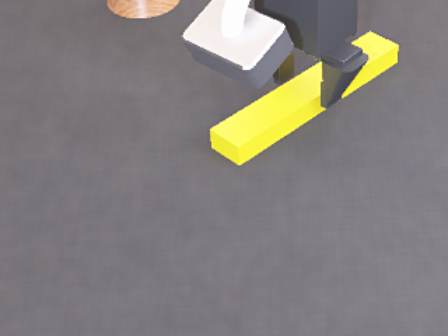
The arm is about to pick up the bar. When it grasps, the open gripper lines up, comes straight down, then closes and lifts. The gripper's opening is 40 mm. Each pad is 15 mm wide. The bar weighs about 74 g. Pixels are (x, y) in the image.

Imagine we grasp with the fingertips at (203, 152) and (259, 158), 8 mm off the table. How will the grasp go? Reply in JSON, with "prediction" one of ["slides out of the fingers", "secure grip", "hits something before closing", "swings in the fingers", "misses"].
{"prediction": "slides out of the fingers"}
